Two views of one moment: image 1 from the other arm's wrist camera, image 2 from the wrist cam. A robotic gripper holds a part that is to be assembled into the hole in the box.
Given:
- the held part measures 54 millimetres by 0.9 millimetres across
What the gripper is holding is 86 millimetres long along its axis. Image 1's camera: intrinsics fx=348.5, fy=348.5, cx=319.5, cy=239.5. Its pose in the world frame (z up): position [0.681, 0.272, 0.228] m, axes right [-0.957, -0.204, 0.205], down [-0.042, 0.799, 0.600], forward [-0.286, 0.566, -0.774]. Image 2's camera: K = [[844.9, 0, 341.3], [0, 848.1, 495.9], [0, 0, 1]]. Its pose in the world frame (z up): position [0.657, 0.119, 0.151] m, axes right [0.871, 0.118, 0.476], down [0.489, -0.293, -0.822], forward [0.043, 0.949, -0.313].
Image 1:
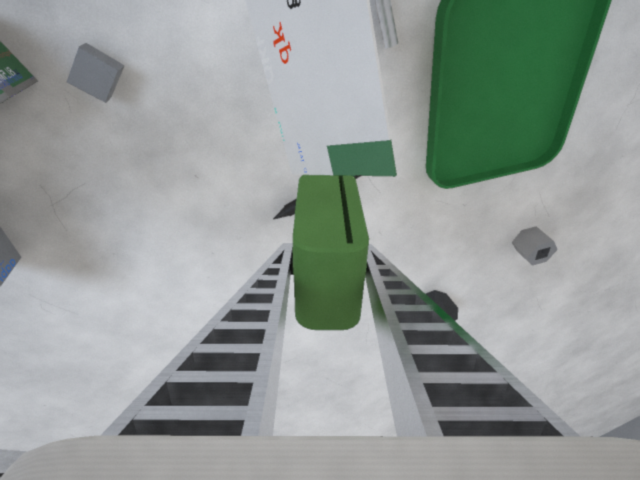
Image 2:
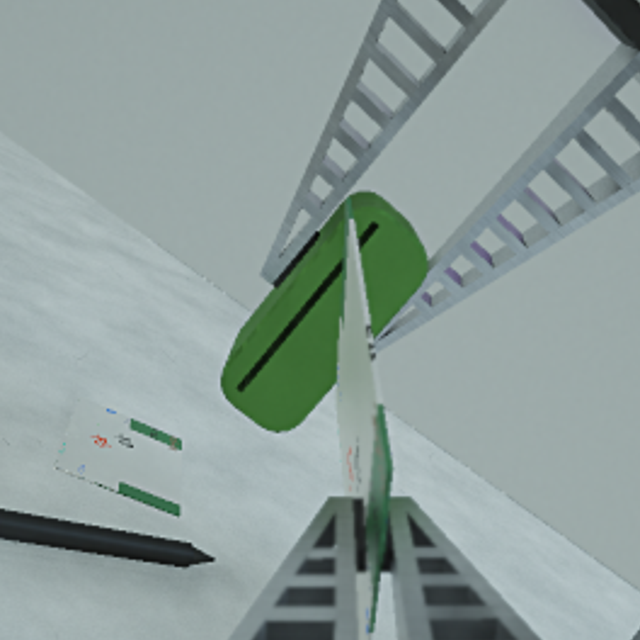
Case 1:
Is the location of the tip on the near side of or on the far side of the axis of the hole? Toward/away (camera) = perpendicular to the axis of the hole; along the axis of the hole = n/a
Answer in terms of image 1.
near side
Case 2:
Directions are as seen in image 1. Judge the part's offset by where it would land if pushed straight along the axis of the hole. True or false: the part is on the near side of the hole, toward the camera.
True
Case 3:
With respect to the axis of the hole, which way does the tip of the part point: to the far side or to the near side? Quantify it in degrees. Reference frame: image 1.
10.9° to the near side
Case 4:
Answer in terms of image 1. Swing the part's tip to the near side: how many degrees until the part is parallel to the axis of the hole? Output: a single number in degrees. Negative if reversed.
-10.9
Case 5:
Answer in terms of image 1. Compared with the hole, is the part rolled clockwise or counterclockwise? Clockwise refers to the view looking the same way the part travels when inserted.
counterclockwise
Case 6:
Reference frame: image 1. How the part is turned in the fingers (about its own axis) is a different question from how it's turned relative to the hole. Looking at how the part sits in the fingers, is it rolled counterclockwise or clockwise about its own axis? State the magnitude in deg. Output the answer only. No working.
3.0° clockwise
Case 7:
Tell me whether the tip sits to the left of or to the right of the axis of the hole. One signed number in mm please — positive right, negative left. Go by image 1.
-3.9
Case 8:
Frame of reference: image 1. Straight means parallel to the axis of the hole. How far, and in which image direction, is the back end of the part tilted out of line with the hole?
15.1° to the left
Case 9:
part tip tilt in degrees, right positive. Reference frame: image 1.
15.1
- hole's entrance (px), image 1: (344, 203)
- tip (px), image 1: (335, 175)
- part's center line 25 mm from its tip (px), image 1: (317, 96)
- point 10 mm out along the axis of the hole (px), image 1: (345, 178)
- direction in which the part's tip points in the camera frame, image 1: [0.23, 0.90, 0.36]
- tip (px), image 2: (342, 308)
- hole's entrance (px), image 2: (304, 310)
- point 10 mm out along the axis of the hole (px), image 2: (303, 320)
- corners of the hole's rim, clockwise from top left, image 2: (372, 221), (378, 227), (242, 392), (236, 387)
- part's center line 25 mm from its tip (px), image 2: (349, 371)
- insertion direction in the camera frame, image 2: [0.00, -0.43, 0.90]
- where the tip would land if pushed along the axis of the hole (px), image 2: (341, 294)
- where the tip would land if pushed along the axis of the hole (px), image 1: (333, 214)
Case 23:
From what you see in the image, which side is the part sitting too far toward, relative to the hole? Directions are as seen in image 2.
The right
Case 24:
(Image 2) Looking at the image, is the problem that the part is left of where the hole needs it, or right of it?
It's right of it.
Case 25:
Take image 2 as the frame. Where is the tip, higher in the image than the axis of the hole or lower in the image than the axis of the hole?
higher
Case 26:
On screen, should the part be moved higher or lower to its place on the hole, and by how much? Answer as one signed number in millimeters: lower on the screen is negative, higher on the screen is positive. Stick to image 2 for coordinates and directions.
-4.1 mm
